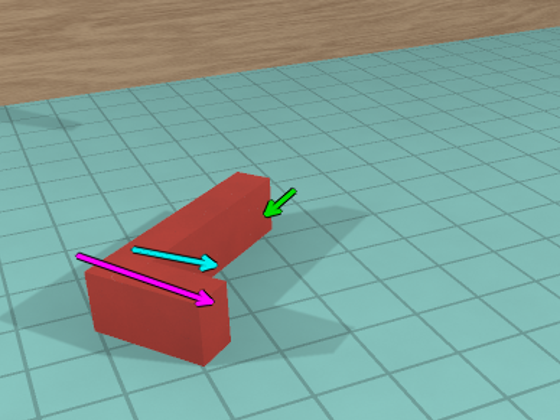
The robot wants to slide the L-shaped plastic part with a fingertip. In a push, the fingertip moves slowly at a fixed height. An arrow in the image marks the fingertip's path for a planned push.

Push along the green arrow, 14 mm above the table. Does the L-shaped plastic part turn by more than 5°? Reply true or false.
false
